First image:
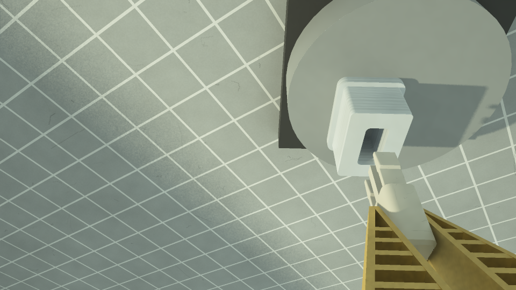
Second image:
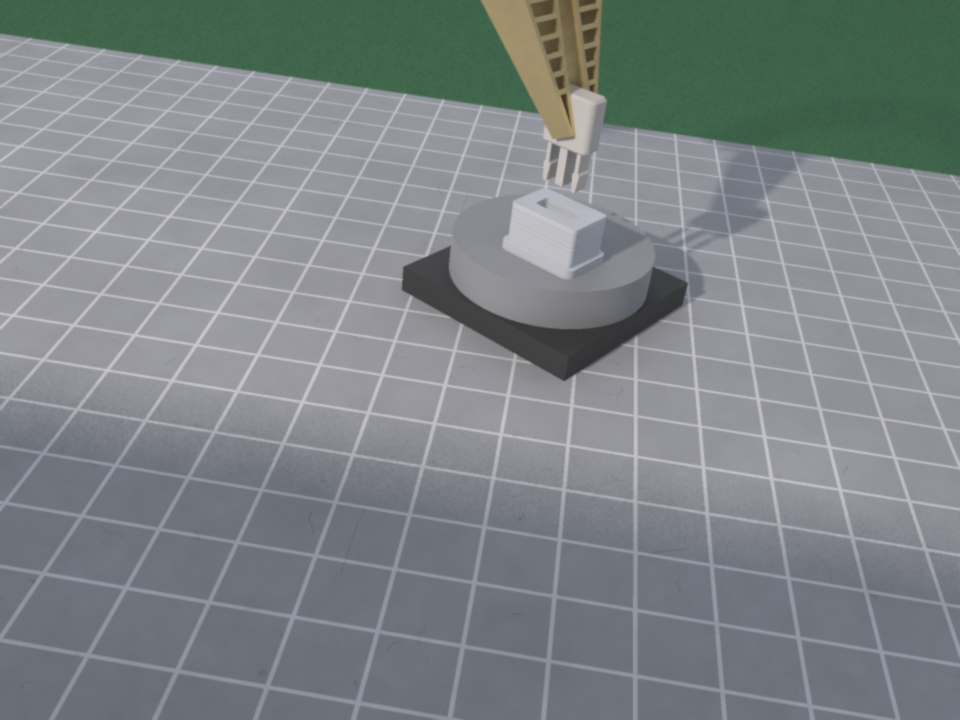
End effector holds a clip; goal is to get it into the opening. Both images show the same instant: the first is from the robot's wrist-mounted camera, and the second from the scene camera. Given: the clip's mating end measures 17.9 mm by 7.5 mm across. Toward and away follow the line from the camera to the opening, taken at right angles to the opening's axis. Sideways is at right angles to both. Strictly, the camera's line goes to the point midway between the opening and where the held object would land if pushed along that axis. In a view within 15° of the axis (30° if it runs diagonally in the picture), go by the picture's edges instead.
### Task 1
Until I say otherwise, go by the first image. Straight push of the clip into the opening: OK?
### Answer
Yes. It's lined up and straight, so slide it straight in.
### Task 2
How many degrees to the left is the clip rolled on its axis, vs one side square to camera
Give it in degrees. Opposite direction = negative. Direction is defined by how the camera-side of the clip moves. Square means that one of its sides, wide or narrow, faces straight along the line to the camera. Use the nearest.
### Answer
-24
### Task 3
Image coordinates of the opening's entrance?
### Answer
(372, 147)
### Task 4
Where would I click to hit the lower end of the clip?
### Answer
(379, 168)
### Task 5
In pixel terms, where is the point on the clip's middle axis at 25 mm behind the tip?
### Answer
(397, 225)
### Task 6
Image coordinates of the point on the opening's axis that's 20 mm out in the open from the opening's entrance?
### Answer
(384, 186)
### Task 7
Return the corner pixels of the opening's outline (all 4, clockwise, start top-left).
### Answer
(366, 128), (390, 128), (378, 165), (356, 164)
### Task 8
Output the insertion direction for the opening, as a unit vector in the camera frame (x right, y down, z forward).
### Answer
[0.02, -0.67, 0.74]
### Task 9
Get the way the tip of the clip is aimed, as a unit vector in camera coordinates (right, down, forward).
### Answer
[0.02, -0.67, 0.74]
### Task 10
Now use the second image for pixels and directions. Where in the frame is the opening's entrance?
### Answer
(559, 208)
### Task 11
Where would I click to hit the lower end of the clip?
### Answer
(563, 183)
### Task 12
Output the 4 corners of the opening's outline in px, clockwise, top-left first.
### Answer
(534, 202), (547, 197), (584, 214), (572, 220)
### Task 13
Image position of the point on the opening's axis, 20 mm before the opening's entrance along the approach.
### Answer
(567, 162)
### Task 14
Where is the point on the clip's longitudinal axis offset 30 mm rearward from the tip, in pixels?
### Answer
(575, 112)
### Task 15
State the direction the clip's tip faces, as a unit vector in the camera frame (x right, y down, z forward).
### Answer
[-0.11, 0.82, 0.56]
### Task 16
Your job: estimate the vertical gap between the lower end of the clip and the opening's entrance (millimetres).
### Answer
11 mm
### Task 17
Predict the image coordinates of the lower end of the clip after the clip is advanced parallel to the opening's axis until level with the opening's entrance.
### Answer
(559, 208)
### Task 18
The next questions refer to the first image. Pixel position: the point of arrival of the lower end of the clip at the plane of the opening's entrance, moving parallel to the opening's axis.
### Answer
(372, 147)
